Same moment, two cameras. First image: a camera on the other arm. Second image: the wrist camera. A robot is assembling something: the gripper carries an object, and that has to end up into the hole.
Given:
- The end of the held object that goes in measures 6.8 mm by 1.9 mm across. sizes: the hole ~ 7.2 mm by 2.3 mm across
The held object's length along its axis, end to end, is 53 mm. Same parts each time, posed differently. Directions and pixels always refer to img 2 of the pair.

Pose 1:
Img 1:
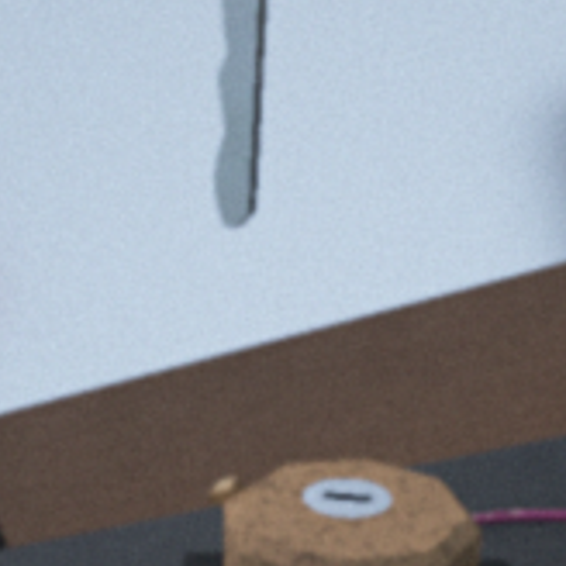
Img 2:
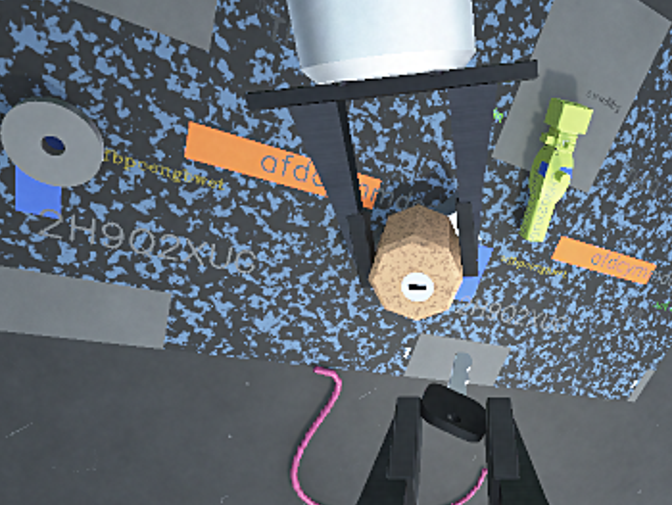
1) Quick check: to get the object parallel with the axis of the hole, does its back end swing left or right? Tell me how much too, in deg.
6 degrees right

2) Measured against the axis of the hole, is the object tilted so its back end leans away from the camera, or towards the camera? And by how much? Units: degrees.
12 degrees towards

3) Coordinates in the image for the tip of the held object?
(465, 355)

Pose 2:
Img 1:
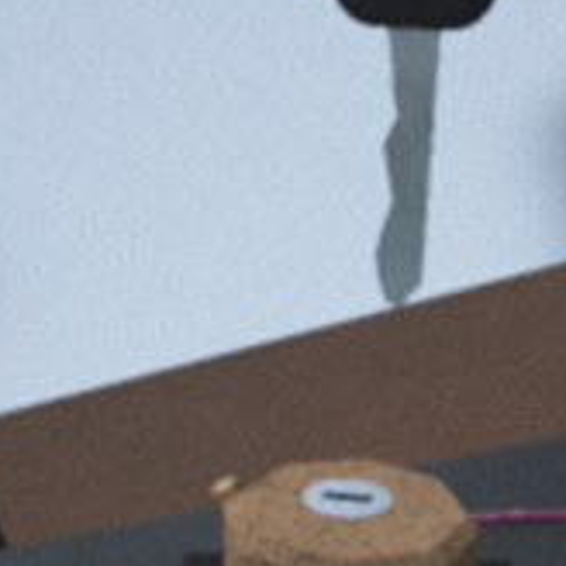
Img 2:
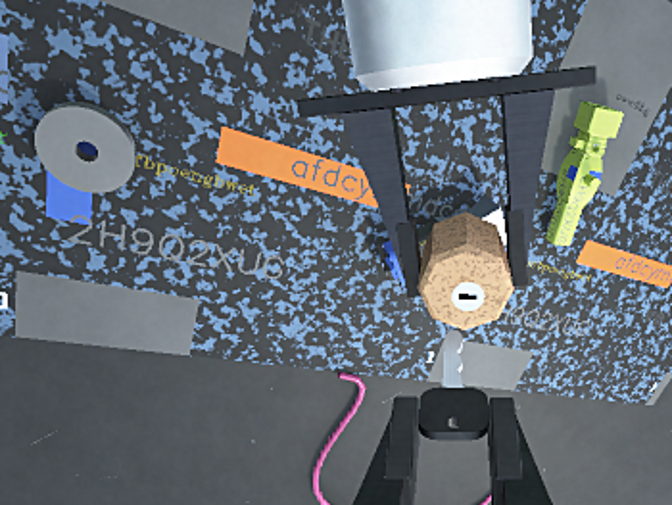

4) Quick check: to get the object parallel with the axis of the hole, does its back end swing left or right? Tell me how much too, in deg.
0 degrees

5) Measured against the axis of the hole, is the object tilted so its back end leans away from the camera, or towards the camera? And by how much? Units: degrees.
0 degrees

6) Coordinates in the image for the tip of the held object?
(454, 332)

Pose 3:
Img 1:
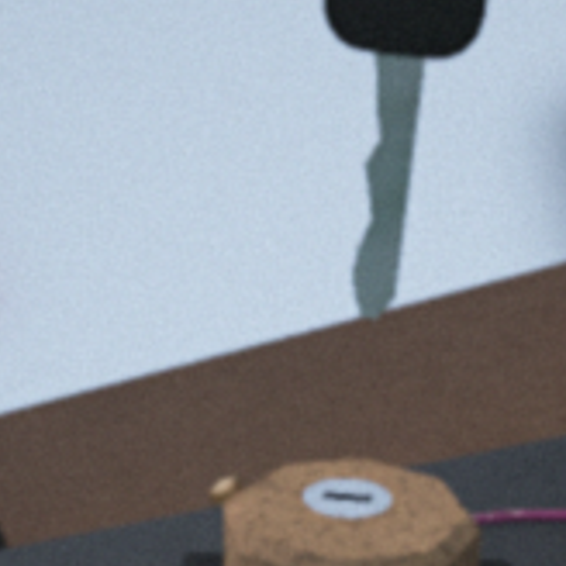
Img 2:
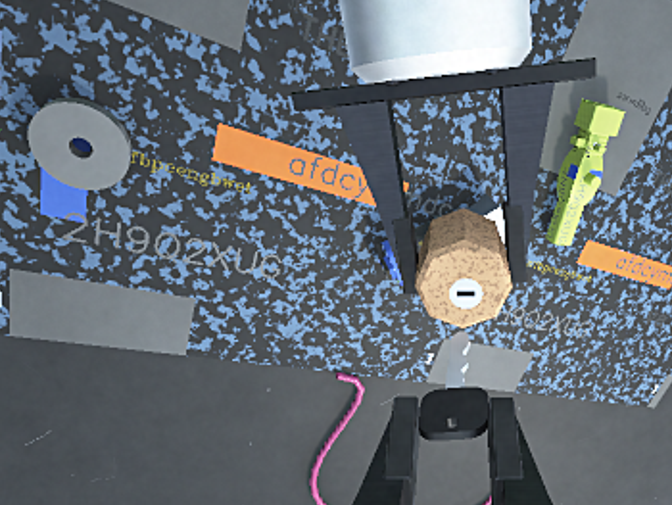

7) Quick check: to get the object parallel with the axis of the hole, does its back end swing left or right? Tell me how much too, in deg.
4 degrees right

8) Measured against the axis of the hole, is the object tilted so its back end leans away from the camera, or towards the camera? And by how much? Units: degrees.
0 degrees

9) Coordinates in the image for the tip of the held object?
(462, 333)
